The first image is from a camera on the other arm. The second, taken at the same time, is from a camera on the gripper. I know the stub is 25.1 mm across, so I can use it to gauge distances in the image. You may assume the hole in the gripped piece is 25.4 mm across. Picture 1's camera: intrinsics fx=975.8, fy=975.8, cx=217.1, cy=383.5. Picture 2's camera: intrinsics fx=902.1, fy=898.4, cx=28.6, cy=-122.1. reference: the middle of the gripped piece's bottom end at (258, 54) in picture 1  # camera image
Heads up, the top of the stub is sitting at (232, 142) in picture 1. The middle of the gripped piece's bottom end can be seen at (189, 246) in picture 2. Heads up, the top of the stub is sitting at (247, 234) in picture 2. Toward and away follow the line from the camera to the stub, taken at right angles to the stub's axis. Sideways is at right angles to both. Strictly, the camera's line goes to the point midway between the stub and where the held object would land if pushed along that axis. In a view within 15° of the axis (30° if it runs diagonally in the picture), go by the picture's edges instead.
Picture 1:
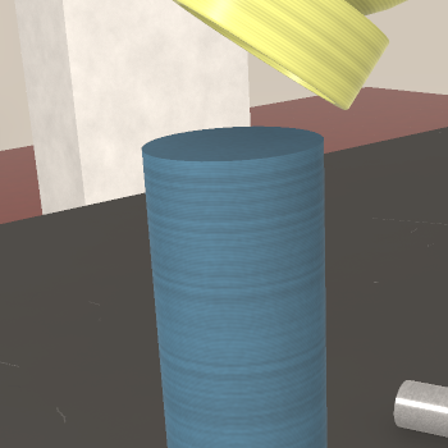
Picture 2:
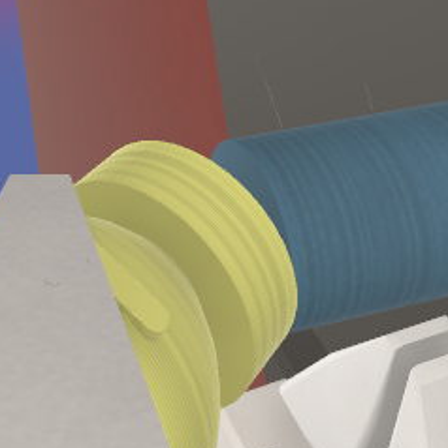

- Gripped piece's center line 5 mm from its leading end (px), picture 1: (277, 21)
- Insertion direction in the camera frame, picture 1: [0.06, 0.91, 0.41]
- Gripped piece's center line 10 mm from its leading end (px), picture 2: (144, 293)
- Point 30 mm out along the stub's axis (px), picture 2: (32, 278)
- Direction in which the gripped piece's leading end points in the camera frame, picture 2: [0.66, -0.26, 0.70]
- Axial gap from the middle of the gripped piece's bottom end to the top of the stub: 10.8 mm
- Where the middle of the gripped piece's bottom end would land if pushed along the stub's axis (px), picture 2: (267, 230)
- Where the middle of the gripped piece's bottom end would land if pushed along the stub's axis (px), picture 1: (260, 133)
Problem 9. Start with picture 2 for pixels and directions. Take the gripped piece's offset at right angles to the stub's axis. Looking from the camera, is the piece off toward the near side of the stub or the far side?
Near side
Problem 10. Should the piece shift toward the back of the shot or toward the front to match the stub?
Toward the back
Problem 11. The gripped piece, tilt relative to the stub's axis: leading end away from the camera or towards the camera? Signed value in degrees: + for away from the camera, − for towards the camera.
27
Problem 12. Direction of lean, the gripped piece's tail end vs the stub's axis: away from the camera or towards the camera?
Towards
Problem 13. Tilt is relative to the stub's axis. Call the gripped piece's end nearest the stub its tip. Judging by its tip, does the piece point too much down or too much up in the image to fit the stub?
up
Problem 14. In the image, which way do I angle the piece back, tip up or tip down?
Tip down
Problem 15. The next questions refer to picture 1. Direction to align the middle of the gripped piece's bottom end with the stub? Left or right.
Left
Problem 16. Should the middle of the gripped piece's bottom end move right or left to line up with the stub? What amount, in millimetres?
Left, 4.0 mm
